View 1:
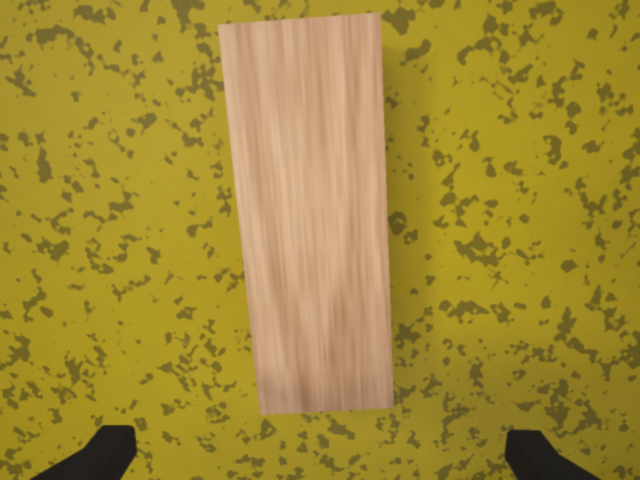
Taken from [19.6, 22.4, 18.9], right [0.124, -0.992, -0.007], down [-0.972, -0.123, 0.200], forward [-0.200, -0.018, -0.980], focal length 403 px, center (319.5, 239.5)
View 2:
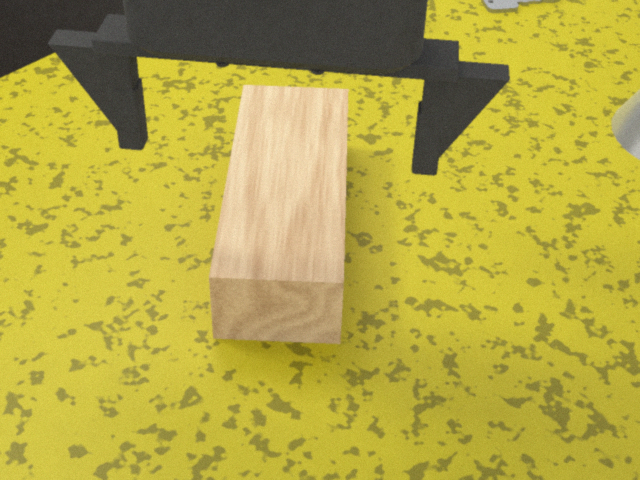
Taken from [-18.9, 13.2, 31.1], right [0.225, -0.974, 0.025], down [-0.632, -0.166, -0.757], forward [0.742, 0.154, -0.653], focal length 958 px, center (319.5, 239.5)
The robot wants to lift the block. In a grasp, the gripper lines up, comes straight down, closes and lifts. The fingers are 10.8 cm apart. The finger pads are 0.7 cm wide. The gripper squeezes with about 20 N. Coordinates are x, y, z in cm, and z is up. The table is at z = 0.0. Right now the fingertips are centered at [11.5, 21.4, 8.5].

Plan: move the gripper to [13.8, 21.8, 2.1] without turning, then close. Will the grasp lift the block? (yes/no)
yes

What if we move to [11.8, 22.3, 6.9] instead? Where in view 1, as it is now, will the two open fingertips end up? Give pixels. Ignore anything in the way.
[131, 397] and [459, 400]

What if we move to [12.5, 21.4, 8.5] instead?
[138, 408] and [512, 412]

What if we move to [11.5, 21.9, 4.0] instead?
[174, 362] and [443, 365]

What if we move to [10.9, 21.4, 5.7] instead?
[170, 401] and [467, 404]
